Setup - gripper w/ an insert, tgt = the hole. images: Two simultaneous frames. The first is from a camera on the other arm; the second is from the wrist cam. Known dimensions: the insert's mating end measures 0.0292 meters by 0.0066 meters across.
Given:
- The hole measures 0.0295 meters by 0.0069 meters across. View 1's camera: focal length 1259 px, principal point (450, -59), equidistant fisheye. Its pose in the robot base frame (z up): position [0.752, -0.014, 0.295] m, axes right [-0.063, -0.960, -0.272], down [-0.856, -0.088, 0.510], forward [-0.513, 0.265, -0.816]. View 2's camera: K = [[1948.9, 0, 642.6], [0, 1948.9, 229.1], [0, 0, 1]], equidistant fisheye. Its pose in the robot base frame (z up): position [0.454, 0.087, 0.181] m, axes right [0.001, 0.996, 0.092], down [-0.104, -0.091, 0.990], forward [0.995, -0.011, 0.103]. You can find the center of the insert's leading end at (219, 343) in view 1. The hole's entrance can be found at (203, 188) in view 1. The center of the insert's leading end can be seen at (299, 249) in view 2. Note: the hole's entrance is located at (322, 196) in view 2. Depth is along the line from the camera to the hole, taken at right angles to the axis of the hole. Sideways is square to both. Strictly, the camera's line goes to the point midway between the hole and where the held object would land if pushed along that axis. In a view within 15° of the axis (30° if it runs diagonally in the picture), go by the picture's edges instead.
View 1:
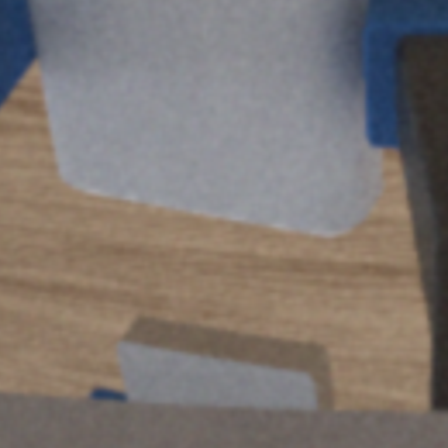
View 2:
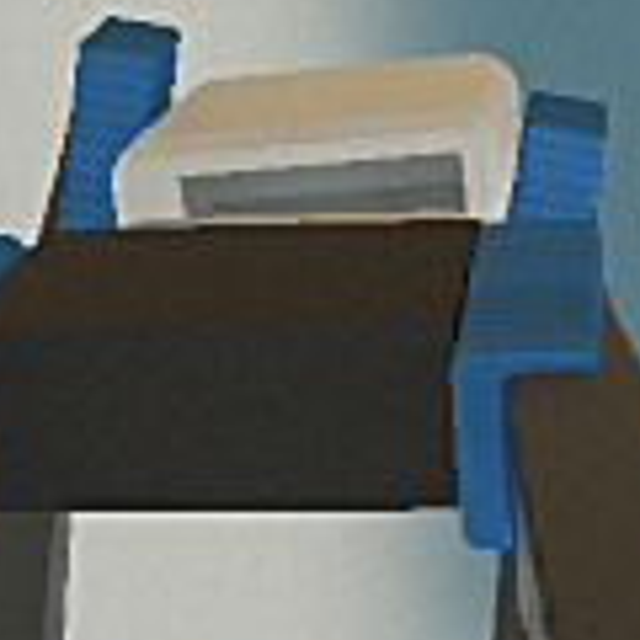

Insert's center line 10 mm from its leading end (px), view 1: (228, 397)
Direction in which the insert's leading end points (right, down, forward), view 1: [-0.03, -0.93, -0.37]
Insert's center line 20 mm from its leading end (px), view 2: (258, 320)
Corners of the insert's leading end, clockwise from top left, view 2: (144, 219), (453, 211), (456, 279), (151, 285)
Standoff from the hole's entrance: 27 mm
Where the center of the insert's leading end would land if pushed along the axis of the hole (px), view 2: (341, 176)
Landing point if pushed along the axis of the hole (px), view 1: (194, 177)
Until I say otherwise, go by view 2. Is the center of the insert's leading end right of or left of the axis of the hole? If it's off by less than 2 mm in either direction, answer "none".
none
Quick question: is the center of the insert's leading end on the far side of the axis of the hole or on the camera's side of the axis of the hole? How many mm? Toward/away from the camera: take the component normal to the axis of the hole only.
3 mm to the camera's side
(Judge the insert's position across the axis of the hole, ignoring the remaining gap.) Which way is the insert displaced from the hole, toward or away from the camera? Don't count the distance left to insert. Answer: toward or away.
toward
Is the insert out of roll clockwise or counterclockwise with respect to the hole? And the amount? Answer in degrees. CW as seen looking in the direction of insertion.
3.5° clockwise
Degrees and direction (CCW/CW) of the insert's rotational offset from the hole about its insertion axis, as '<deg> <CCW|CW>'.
3.5 CW
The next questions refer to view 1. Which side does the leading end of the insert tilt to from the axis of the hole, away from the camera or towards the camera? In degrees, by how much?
0.8° away
